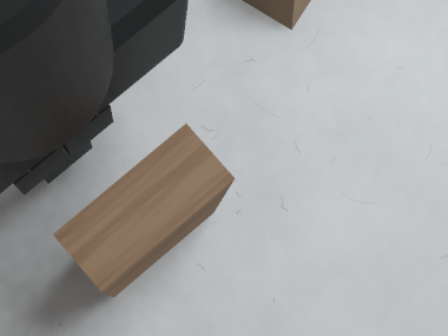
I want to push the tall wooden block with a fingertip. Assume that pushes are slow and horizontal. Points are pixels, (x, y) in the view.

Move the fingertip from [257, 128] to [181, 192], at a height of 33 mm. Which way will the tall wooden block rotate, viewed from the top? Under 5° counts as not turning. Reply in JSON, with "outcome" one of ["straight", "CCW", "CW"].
{"outcome": "straight"}
